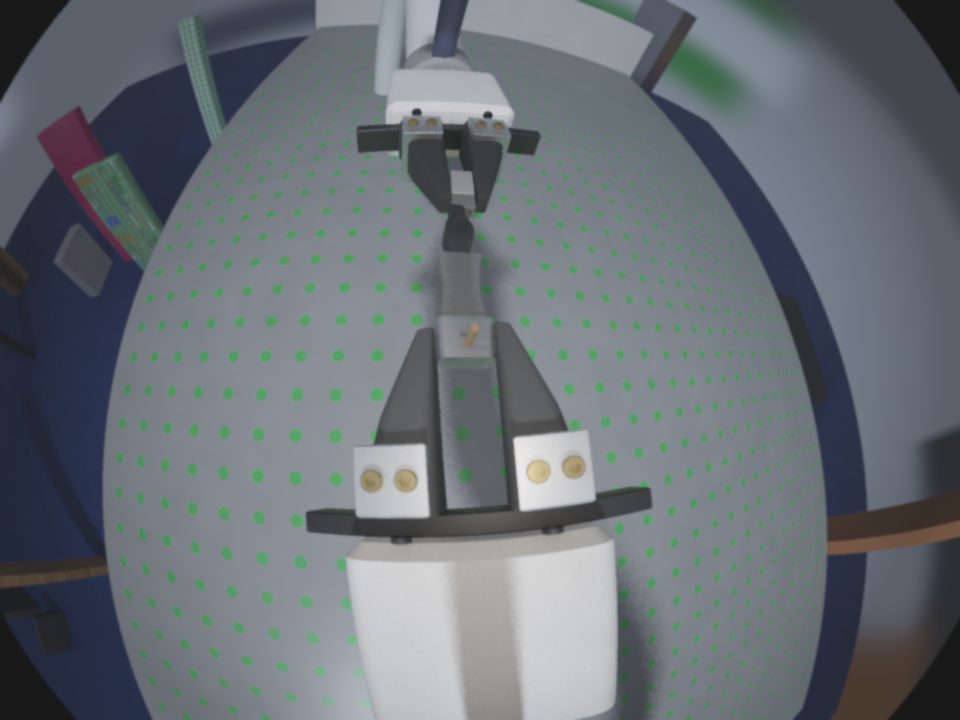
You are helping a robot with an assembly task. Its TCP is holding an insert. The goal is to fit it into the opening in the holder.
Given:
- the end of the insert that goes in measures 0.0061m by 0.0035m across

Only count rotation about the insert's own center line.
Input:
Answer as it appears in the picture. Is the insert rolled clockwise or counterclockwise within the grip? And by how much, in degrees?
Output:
13° clockwise
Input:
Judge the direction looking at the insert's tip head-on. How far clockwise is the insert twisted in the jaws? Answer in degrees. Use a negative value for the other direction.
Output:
-13
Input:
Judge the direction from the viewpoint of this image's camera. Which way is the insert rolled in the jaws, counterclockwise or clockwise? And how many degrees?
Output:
13° clockwise
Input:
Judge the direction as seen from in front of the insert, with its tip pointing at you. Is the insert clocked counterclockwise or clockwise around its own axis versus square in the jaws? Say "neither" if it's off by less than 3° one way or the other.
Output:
counterclockwise
